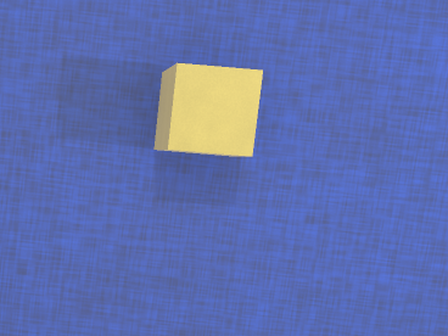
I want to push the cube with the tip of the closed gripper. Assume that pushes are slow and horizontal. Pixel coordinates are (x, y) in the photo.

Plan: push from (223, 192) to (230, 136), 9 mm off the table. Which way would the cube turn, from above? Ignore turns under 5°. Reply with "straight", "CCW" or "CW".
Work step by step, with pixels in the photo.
In the photo, it goes mostly up.
The center of mass is at (205, 112). Projected to the push's height, it's at (200, 113).
The push's line passes right of the center of mass.
Pushing up, right of the center of mass, turns it counterclockwise.
Answer: CCW
